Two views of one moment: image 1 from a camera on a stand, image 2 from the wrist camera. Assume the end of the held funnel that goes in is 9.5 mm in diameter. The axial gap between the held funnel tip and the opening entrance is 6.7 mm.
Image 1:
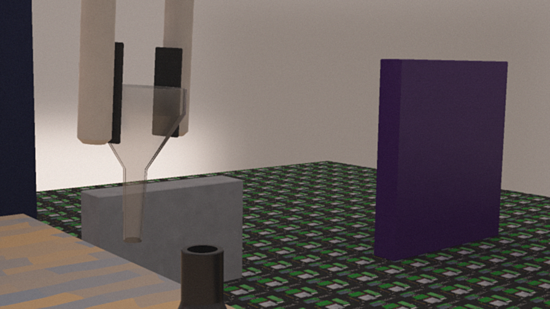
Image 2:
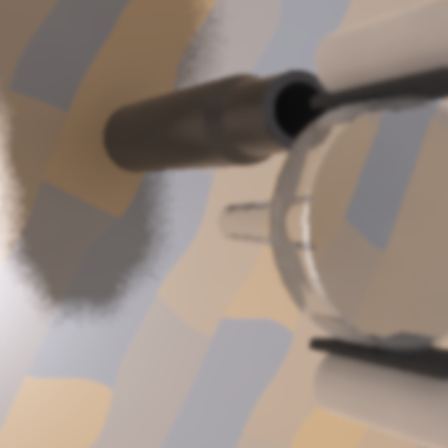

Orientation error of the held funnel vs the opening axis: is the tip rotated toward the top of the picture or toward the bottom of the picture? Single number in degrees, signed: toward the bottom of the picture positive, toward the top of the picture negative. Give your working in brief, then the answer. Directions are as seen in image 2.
Tip at (235, 222)
50 mm back along its center line: (370, 223)
If it were straight, that would be at (361, 232)
The difference has a component of 8.1 px toward the top of the picture
At about 6.4 px/mm, that's 8.1 / 6.4 = 1.3 mm
Its back end leans asin(1.3 / 50) = 1° that way, so its tip points toward the bottom of the picture
=> 1
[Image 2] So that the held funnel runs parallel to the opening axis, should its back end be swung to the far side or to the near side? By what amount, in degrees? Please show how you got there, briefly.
If it were straight, the held funnel would be seen about 23° from end-on
It's seen about 25° from end-on
Its back end leans 25 - 23 = 2° to the far side, so its tip points to the near side
=> Near side, 2 deg
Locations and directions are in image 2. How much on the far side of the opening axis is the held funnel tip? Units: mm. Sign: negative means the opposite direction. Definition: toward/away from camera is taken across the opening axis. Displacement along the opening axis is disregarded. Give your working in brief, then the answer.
Image 2: tip at (235, 222), opening at (300, 110)
Image 1: tip at (132, 240), opening at (202, 249)
Let g be the gap along the axis, d the offset away from image 2's camera, and s the offset downward in image 2
s ≈ 22.6 mm
In image 2 it looks -16.6 mm out along the axis: 0.46 g + 0.88 d - 0.1 s = -16.6
In image 1 it looks 3.5 mm out along the axis: 0.97 g - 0.11 d - 0.23 s = 3.5
Solving: g = 6.7 mm, d = -19.8 mm
=> -19.8
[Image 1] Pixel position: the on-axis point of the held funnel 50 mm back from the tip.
(137, 115)
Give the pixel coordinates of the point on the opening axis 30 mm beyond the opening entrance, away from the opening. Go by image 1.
(202, 178)
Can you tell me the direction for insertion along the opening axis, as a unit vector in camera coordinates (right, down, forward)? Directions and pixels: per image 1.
[-0.02, 0.99, 0.12]
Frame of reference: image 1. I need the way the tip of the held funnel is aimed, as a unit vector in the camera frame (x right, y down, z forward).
[-0.06, 0.99, 0.11]
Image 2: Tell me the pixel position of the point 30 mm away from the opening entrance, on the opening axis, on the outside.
(371, 98)
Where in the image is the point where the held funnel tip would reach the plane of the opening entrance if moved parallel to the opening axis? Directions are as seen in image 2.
(222, 221)
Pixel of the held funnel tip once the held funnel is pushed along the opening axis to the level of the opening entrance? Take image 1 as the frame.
(132, 257)
